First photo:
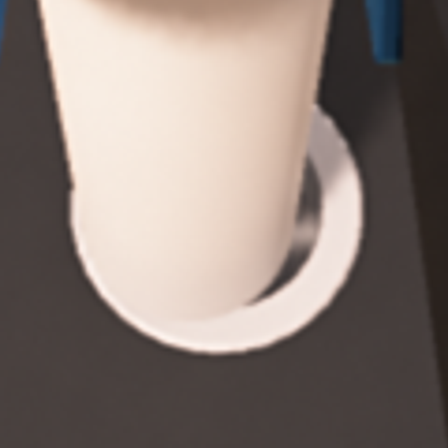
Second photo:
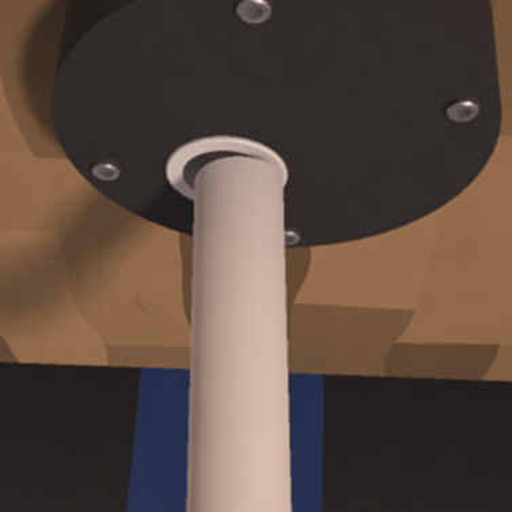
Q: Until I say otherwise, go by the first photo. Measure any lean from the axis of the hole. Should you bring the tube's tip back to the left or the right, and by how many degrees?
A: The left, 2.8°
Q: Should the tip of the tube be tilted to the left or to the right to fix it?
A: The tip should be tilted to the left.
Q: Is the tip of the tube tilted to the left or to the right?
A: The tip is tilted to the right.
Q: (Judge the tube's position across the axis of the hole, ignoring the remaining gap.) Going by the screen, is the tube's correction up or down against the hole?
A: The correction is up on the screen.
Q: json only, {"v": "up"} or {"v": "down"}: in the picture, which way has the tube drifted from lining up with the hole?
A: {"v": "down"}
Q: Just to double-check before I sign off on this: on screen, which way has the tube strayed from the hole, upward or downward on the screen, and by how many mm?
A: Downward, 2 mm
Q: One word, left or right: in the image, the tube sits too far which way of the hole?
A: left
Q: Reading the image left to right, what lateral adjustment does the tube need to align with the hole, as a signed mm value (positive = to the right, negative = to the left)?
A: +3 mm
